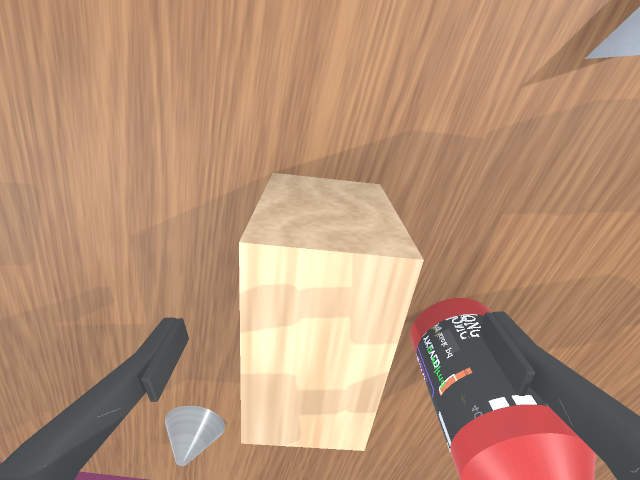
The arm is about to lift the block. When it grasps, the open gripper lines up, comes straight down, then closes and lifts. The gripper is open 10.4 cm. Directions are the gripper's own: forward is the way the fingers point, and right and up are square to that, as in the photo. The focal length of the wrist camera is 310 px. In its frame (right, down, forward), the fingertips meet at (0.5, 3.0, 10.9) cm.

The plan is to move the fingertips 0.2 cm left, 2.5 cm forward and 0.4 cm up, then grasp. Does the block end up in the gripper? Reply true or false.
true

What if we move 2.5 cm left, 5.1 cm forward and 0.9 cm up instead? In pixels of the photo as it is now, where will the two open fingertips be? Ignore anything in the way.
(170, 240) and (383, 236)

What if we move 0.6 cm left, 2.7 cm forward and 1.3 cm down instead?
(202, 307) and (432, 302)

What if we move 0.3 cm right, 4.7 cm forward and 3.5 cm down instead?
(240, 315) and (432, 311)

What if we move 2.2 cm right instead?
(248, 327) and (543, 321)

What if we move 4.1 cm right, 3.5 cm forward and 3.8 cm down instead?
(309, 334) and (514, 330)

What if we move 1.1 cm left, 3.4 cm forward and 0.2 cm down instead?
(190, 277) and (420, 273)
